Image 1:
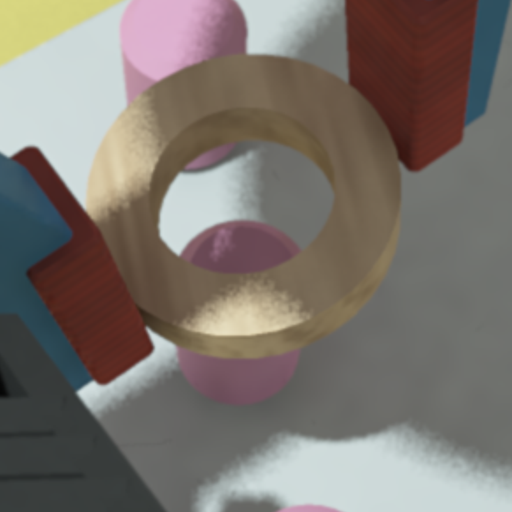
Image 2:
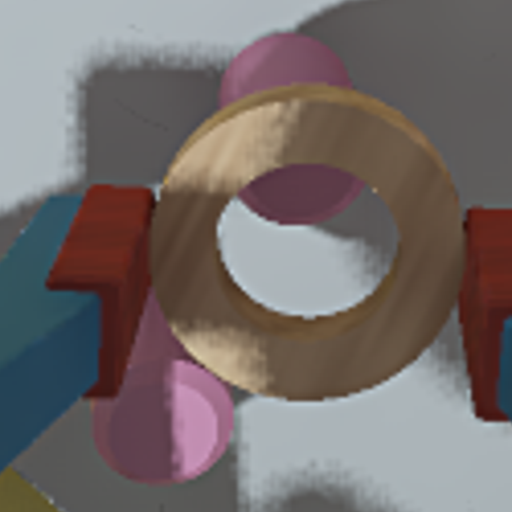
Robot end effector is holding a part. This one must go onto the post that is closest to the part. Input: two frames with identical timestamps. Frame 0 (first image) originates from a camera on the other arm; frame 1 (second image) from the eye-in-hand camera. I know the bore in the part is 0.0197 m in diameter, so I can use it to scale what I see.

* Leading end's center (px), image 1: [247, 218]
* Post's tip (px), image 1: [242, 274]
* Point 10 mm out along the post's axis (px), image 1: [245, 236]
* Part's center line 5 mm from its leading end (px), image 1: [242, 196]
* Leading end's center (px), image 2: [308, 231]
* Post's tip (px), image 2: [301, 165]
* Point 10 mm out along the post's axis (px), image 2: [309, 200]
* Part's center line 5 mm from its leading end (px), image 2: [307, 247]
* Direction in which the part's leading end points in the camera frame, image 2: [-0.02, -0.17, 0.98]
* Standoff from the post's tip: 1.60 cm
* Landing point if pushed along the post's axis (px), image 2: [296, 172]
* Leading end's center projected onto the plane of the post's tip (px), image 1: [243, 282]
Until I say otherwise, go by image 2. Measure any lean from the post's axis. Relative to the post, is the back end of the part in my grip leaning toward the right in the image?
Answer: No
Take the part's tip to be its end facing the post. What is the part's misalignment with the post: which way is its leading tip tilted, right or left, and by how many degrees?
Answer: Right, 5.5 degrees
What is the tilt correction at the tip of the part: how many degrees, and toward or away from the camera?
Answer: 6.0° toward the camera
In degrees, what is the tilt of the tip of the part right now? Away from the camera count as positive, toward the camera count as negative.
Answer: +6.0°
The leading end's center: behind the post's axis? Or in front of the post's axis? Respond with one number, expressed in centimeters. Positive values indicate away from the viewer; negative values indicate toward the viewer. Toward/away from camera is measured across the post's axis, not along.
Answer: 0.07
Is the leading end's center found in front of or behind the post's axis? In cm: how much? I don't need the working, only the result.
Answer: Behind, 0.07 cm
